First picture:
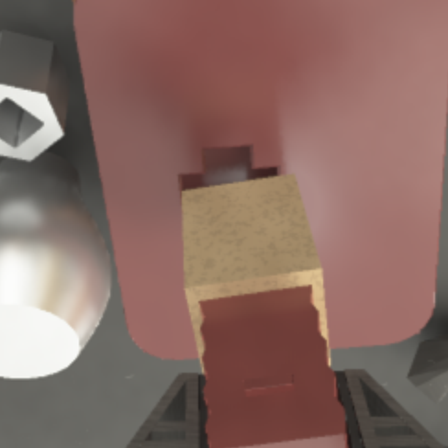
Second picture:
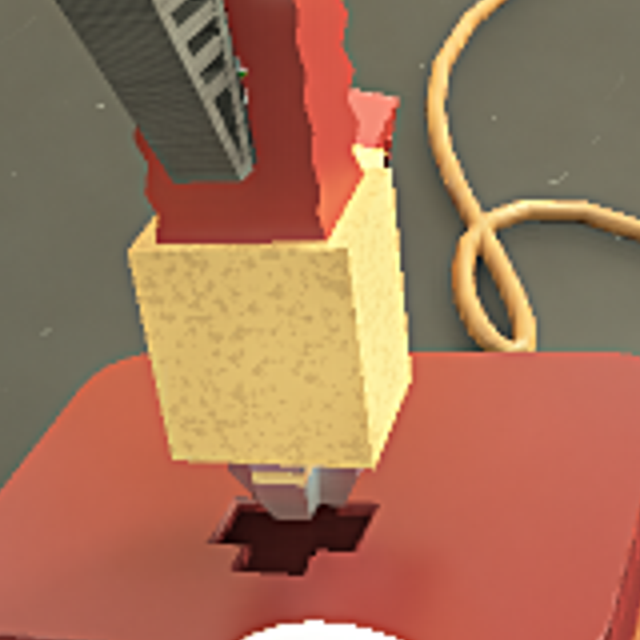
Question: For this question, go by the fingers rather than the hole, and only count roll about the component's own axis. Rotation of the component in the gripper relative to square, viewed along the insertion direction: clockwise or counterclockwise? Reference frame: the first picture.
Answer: Counterclockwise
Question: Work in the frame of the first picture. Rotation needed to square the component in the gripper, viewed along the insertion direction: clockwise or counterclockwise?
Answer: Clockwise
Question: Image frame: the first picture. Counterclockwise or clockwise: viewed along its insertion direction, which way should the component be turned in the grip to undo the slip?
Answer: It should be turned clockwise in the grip.
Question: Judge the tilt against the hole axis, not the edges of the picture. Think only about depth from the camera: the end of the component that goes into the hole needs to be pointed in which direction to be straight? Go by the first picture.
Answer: Away from the camera
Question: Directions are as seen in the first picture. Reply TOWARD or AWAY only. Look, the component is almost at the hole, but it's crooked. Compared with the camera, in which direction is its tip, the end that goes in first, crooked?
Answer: TOWARD
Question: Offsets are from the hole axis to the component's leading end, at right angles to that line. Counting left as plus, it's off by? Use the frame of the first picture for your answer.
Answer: -2.5 mm
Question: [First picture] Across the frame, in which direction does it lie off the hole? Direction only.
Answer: right
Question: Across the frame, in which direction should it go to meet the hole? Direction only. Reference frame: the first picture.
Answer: left
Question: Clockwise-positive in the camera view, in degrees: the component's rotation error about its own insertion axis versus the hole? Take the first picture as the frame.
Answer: -4°
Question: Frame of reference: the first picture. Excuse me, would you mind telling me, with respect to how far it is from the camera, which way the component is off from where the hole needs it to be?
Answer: Too far from the camera
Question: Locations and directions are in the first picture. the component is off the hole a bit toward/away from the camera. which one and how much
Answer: away, 2.4 mm
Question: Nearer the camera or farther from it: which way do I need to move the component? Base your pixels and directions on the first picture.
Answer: Nearer the camera.
